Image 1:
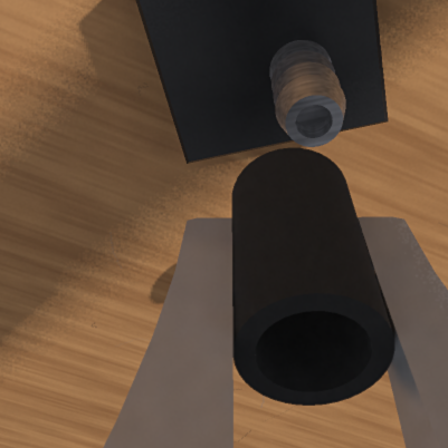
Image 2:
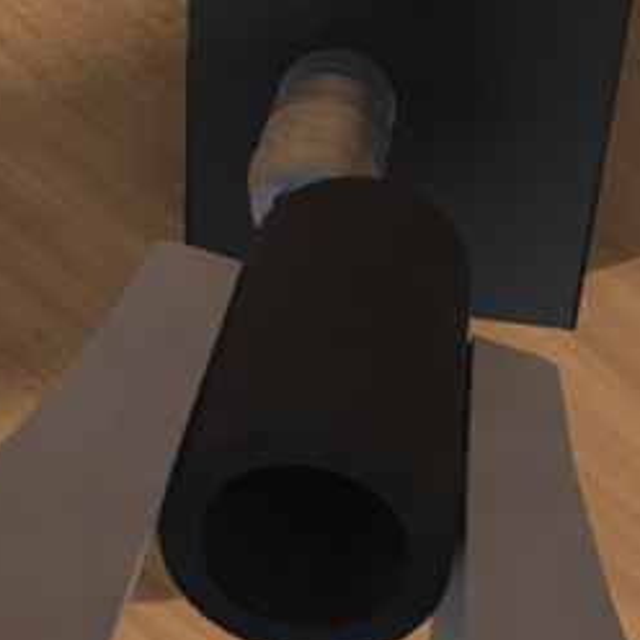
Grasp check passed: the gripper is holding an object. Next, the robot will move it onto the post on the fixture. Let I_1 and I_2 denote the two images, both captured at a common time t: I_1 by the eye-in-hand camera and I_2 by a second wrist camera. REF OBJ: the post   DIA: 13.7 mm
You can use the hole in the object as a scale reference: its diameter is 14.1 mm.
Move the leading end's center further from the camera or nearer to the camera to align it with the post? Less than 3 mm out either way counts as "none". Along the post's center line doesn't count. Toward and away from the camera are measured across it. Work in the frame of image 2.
Further
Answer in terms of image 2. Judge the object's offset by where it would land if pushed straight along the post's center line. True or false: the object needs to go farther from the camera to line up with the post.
True
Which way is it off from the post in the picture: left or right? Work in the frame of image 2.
Right
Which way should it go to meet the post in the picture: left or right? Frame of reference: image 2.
Left
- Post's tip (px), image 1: [314, 121]
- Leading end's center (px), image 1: [289, 197]
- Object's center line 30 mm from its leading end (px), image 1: [308, 324]
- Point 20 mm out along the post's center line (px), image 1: [328, 176]
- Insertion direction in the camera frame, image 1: [0.03, -0.56, 0.83]
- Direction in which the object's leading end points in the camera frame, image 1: [0.03, -0.56, 0.83]
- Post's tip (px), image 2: [305, 213]
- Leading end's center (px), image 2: [358, 274]
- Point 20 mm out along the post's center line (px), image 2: [273, 323]
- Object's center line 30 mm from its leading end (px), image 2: [312, 500]
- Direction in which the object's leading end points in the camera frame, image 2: [0.16, -0.49, 0.86]
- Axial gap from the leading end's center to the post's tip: 17 mm
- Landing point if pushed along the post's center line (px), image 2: [377, 182]
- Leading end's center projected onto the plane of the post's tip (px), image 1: [282, 149]
